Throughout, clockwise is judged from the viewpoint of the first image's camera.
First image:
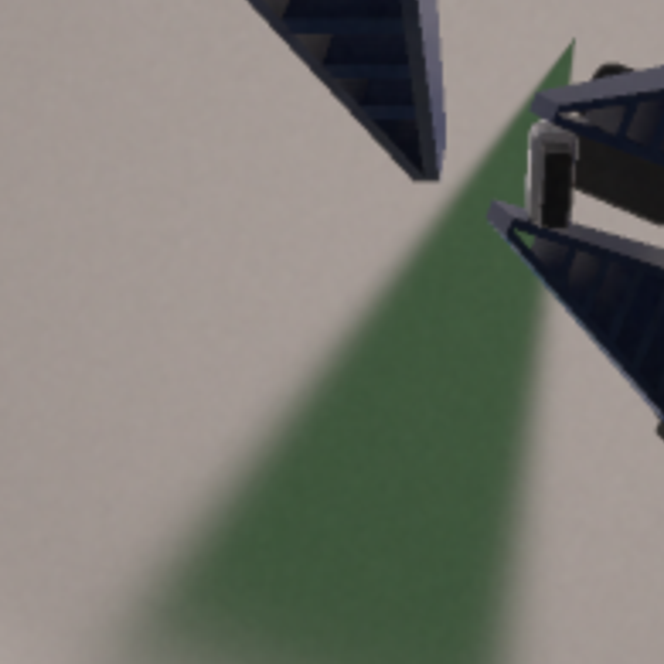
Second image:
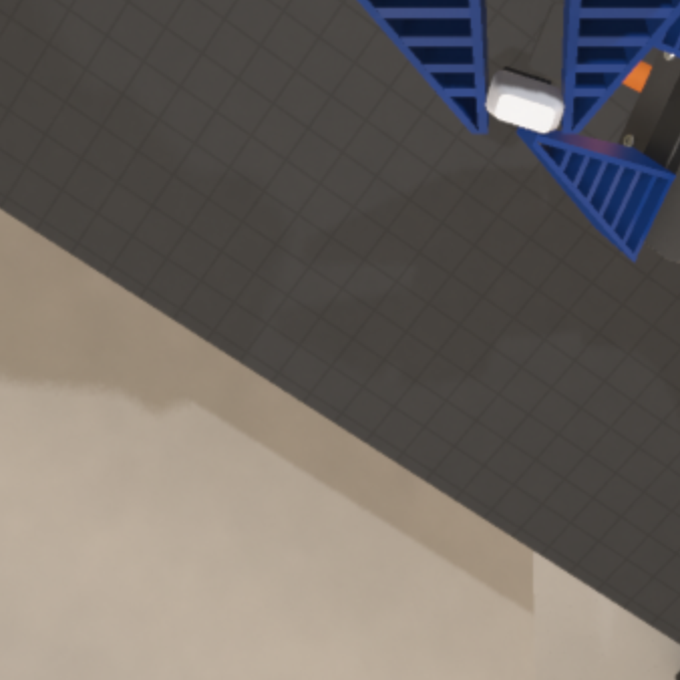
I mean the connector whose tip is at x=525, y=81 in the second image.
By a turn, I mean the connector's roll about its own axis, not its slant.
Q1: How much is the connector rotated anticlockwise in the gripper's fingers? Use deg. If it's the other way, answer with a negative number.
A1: +18
